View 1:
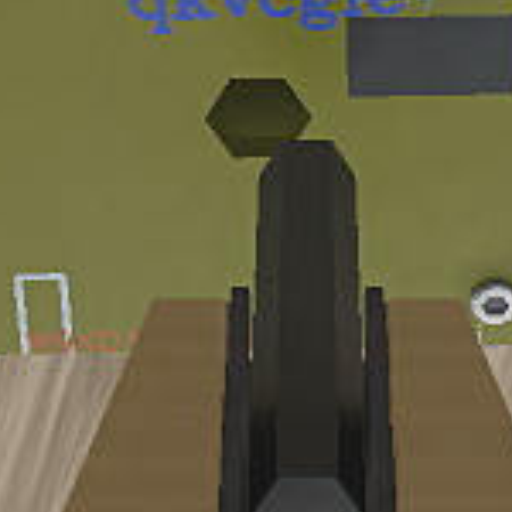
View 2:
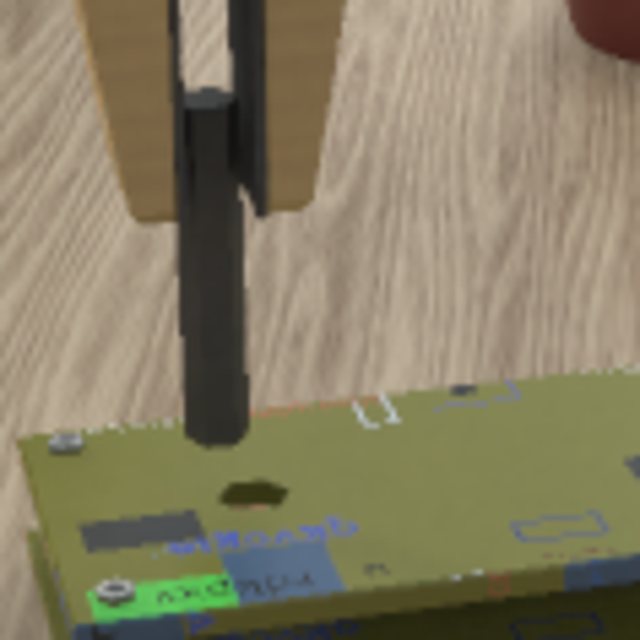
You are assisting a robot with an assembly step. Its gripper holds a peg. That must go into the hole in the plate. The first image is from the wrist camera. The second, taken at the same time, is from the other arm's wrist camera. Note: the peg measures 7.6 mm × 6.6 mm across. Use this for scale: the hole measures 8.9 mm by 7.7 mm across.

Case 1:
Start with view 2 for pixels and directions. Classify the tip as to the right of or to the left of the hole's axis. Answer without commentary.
Left

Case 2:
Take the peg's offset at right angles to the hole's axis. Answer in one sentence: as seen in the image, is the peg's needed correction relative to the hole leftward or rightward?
Its needed correction is rightward.

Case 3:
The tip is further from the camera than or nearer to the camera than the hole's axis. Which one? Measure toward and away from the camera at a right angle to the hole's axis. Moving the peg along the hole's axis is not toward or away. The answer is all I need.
Nearer

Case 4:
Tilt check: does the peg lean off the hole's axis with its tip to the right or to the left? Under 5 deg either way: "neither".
neither

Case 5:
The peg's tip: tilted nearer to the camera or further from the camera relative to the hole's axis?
Further

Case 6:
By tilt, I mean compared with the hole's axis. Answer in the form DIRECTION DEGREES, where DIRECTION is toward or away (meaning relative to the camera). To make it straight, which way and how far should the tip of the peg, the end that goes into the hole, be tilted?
toward 2

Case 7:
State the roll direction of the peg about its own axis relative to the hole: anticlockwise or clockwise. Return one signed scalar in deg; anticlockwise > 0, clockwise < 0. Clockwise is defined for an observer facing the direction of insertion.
-1

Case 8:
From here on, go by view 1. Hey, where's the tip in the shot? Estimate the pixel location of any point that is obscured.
(307, 173)

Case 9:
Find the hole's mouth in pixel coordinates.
(258, 118)

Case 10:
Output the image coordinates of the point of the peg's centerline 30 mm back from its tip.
(307, 409)

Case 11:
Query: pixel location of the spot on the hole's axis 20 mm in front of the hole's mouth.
(253, 261)

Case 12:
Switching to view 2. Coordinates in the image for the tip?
(217, 435)

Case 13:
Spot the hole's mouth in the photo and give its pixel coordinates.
(253, 495)

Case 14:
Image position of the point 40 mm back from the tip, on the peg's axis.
(204, 105)

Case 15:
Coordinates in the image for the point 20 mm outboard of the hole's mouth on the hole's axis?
(247, 338)

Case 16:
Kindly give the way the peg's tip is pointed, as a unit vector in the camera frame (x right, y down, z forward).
[0.03, 0.83, 0.55]

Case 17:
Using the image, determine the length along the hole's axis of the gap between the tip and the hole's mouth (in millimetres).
8.3 mm

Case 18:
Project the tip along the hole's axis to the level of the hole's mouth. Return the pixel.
(220, 499)

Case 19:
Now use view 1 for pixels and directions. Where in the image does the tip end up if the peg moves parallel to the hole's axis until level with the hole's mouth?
(307, 118)
